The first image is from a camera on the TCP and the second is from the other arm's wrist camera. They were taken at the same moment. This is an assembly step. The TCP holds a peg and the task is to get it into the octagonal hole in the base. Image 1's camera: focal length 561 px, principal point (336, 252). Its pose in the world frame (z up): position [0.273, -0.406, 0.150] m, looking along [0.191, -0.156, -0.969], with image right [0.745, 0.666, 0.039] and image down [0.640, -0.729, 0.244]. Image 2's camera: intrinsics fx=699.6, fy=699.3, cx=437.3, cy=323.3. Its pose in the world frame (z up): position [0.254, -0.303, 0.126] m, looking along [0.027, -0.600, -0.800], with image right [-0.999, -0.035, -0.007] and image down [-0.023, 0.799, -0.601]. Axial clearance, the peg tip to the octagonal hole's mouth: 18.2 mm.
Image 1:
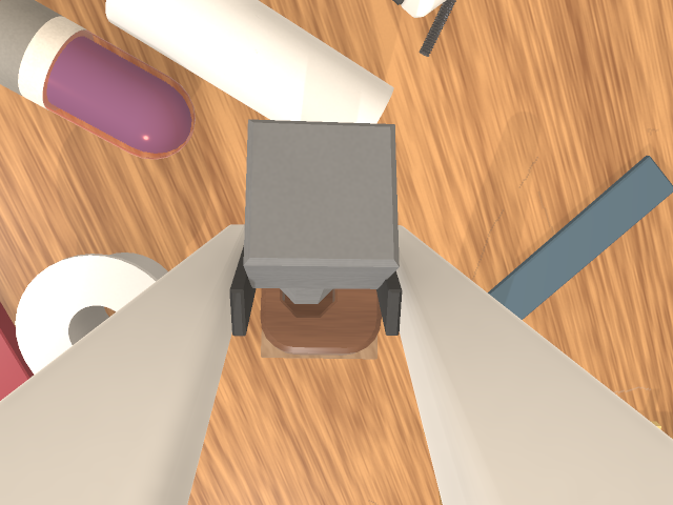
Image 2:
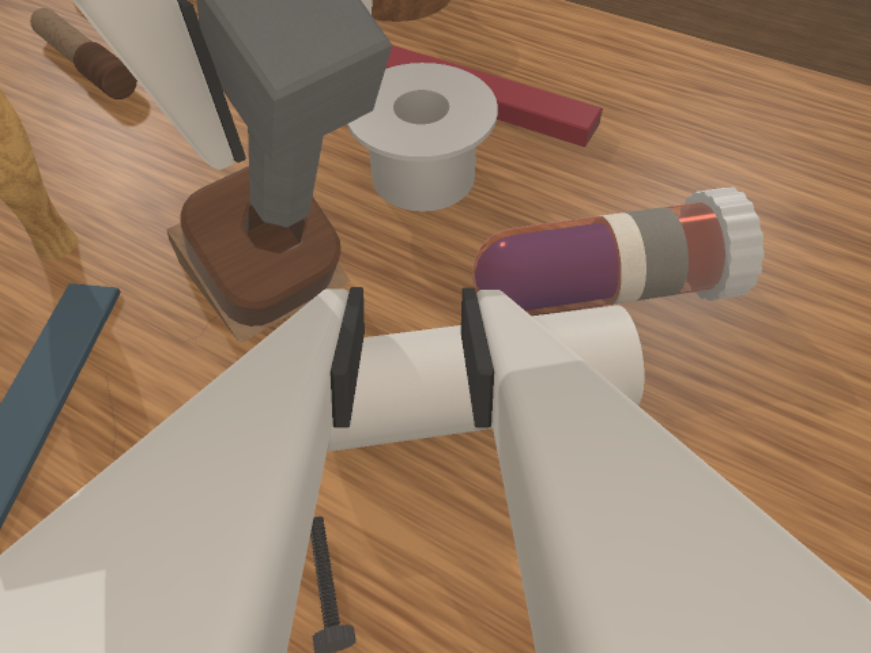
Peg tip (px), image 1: (306, 276)
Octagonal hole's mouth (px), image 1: (308, 288)
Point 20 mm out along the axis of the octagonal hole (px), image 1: (308, 278)
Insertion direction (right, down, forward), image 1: [-0.05, 0.21, 0.98]
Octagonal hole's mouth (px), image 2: (274, 223)
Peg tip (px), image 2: (281, 198)
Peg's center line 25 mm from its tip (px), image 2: (285, 155)
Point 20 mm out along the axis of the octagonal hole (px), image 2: (278, 194)
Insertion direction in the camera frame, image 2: [-0.26, 0.26, 0.93]
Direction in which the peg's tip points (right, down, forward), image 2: [-0.24, 0.24, 0.94]
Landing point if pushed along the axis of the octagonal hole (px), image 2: (278, 224)
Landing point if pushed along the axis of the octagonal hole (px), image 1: (306, 286)
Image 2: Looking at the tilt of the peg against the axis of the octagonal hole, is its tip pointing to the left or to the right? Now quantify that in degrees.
1° right
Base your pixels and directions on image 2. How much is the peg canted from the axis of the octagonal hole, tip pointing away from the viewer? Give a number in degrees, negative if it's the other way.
2
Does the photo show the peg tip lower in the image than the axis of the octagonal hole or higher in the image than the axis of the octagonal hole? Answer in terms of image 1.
Higher
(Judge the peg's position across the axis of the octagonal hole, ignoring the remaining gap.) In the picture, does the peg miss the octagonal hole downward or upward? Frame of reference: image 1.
It misses upward in the picture.
